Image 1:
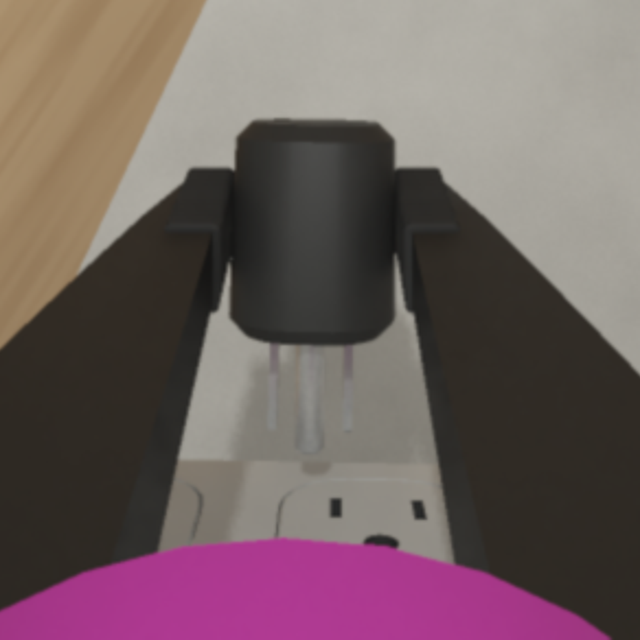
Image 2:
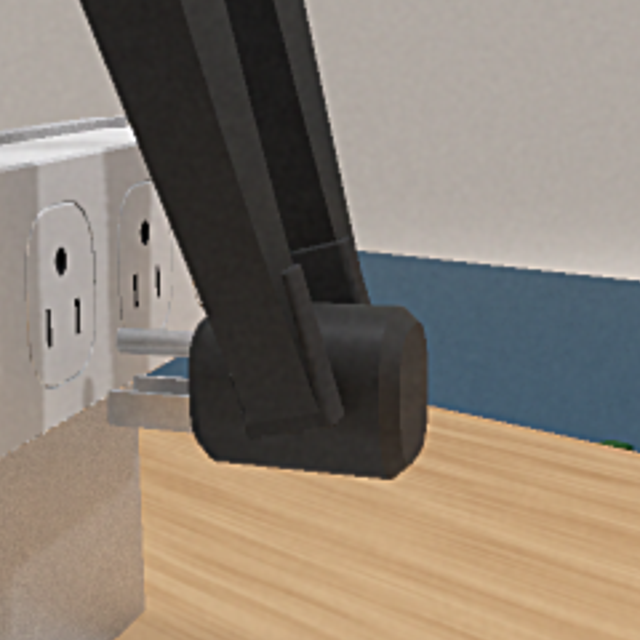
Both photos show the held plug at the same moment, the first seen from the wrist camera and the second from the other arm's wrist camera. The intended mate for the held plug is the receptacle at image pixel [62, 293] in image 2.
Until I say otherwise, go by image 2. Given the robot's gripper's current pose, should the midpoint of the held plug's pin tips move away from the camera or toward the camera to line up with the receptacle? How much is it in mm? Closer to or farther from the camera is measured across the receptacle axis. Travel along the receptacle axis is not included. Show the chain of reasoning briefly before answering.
Image 2: tip at (120,371), receptacle at (62,293)
Image 1: tip at (309,436), receptacle at (379,524)
Let g be the gap along the axis, d the offset away from image 2's camera, and s the offset downward in image 2
s ≈ 13.5 mm
In image 2 it looks 10.9 mm out along the axis: 0.92 g + 0.4 d - 0.01 s = 10.9
In image 1 it looks -11.6 mm across the axis (right is positive): -0.99 d + 0.15 s = -11.6
Solving: g = 6.0 mm, d = 13.8 mm
=> toward, 13.8 mm
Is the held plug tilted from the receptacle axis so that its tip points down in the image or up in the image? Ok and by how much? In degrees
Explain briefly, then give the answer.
Tip at (120,371)
30 mm back along its center line: (288,383)
If it were straight, that would be at (288,383)
The difference has a component of 0.0 px down in the image
At about 5.88 px/mm, that's 0.0 / 5.88 = 0.0 mm
Its back end leans asin(0.0 / 30) = 0° that way
=> 0°
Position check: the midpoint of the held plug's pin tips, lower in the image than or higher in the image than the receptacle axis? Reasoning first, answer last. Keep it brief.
Tip at (120,371), receptacle at (62,293)
Gap along the axis ≈ 6.1 mm
Pushed straight in, it lands at (89,369)
Its miss has a component of 74.2 px down in the image
Scale that way ≈ 5.5 px/mm
Offset = 74.2 / 5.5 = 13.5 mm
=> lower
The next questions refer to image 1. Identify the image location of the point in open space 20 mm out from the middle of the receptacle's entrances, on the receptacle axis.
(379,374)
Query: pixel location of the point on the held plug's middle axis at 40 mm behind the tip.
(314,181)
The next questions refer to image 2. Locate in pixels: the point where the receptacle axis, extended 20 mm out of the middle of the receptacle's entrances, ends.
(172,298)
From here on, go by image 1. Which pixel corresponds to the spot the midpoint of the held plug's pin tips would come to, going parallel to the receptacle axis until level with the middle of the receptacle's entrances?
(308,478)
